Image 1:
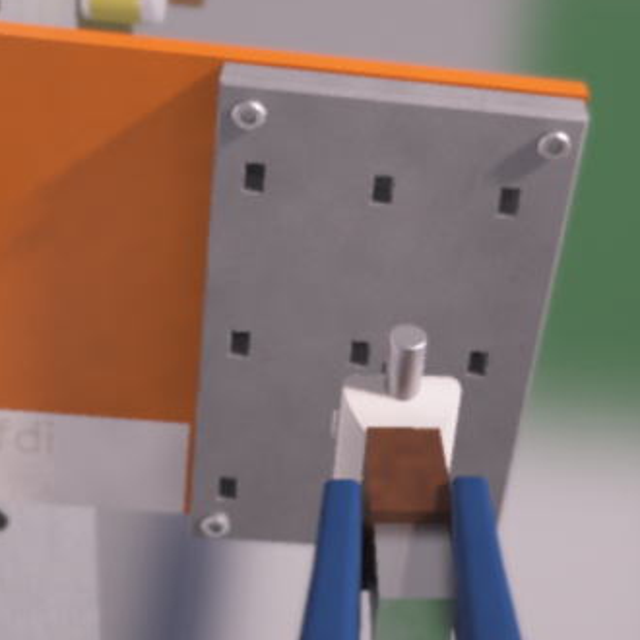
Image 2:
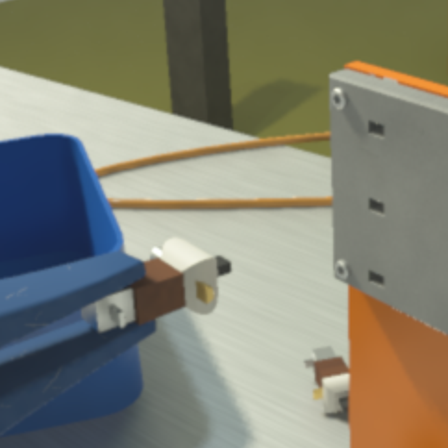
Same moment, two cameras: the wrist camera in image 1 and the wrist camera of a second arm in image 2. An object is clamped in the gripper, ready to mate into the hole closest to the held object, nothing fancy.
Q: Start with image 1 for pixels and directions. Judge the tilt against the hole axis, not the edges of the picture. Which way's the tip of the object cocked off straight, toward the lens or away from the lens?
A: Away
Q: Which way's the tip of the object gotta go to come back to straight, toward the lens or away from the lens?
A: Toward
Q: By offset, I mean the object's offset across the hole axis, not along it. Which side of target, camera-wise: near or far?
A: Near.
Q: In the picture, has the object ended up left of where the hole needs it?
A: No
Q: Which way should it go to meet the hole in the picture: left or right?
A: Left
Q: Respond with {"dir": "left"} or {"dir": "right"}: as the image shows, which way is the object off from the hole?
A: {"dir": "right"}
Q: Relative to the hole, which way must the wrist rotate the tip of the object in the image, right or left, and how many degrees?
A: Right, 3 degrees
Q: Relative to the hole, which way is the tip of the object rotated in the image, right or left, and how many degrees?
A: Left, 3 degrees
